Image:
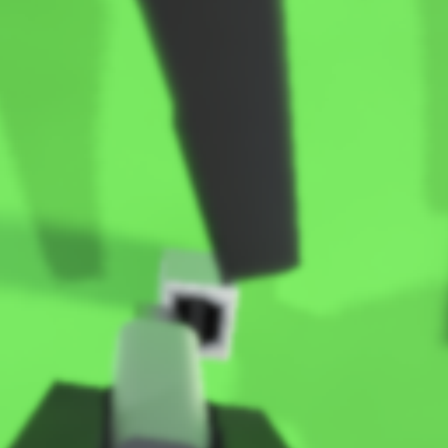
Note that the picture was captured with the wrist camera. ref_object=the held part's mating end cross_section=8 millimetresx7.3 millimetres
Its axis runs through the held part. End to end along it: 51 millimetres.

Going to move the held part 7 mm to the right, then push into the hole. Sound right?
Not yet. Turn the held part 3° anticlockwise, as seen from its rear end. Then make that move, and guide it straight in.

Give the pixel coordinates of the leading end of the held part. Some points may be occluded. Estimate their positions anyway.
x=154, y=327

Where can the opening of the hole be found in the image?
x=196, y=322

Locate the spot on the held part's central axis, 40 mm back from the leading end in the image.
x=155, y=436

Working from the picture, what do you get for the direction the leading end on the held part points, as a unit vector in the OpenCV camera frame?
[0.00, -0.23, 0.97]

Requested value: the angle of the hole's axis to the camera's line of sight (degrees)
21°

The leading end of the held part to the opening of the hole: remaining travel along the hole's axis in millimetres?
0 mm

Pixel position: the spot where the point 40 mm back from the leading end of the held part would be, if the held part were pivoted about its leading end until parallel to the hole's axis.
x=154, y=444

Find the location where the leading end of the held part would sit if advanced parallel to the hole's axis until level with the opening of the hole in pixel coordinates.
x=154, y=326
